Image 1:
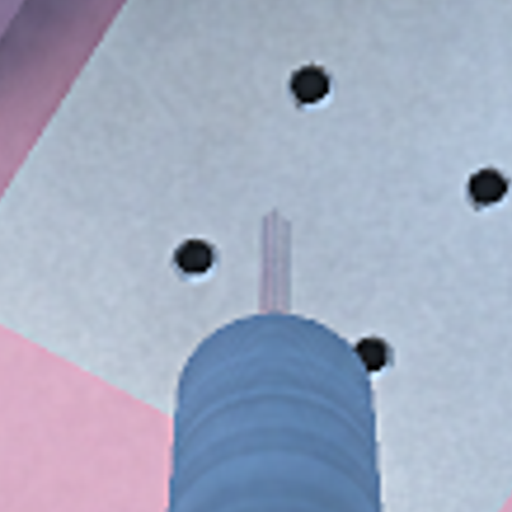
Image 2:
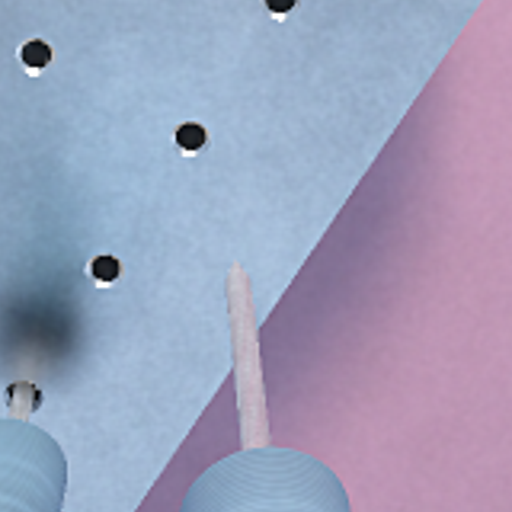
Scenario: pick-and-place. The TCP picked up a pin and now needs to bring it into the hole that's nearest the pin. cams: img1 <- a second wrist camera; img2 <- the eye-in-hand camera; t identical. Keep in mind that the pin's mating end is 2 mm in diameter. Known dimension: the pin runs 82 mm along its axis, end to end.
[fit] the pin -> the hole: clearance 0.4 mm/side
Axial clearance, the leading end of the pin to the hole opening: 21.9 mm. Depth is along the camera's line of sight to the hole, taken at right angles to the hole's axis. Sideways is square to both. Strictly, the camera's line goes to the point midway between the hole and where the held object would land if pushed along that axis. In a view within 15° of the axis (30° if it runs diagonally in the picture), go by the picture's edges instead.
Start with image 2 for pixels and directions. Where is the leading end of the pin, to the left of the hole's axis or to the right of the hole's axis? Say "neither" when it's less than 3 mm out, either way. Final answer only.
Right
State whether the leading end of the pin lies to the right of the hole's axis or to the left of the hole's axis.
Right
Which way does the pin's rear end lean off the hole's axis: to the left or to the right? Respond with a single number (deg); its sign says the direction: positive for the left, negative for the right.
-6.2
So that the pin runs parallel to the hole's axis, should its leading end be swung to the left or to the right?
Right
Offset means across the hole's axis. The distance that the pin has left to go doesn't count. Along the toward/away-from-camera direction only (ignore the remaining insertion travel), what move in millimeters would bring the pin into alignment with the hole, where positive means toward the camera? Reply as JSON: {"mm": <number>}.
{"mm": -1.7}
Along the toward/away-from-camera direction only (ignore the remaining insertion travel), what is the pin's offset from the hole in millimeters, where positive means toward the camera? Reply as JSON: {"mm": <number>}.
{"mm": 1.7}
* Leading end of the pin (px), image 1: [274, 211]
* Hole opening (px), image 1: [311, 88]
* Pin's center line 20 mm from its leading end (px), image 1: [274, 330]
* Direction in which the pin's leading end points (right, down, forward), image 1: [0.11, -0.38, 0.92]
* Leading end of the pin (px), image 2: [235, 262]
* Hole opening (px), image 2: [190, 139]
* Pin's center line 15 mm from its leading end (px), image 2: [248, 376]
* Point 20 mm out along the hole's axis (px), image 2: [172, 261]
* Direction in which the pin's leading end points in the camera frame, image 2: [-0.11, -0.31, 0.94]
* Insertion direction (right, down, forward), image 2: [-0.01, -0.31, 0.95]
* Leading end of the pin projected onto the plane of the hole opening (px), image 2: [247, 128]
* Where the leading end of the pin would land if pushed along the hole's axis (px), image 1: [240, 103]
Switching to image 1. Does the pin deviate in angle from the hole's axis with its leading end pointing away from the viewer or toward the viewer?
Away
